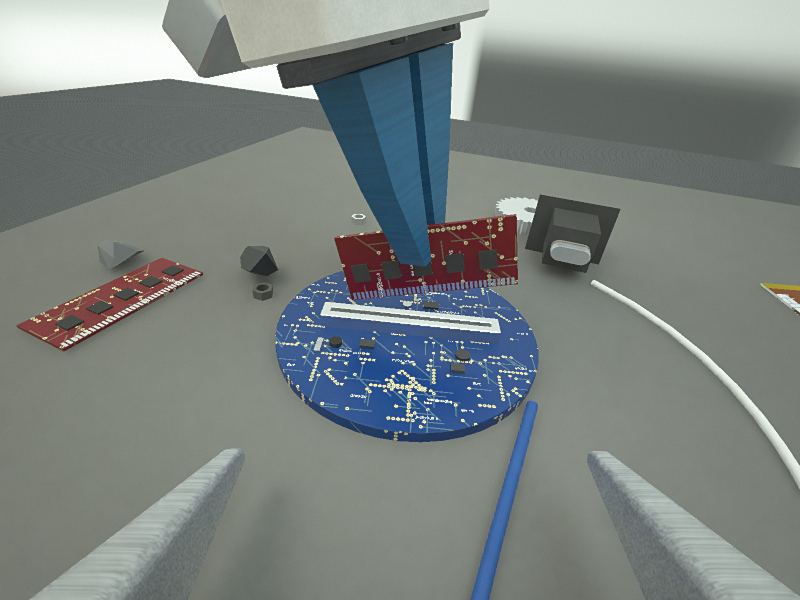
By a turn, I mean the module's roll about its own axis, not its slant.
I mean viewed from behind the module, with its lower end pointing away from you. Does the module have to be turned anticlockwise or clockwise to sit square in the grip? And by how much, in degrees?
Clockwise, 25 degrees

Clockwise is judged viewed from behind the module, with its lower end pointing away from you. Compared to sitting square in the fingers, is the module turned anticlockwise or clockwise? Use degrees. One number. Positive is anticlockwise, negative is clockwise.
+25

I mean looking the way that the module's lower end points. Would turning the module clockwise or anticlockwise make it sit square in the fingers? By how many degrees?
Clockwise, 25 degrees
